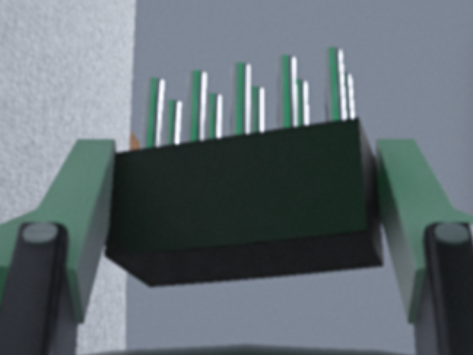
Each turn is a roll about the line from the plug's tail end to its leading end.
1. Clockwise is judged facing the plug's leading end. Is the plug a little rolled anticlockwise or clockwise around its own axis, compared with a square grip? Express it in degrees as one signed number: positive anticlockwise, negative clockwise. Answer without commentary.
-18
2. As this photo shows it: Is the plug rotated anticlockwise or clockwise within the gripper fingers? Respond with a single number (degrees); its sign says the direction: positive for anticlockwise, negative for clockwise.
18
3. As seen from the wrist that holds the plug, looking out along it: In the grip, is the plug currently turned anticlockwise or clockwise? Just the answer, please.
anticlockwise
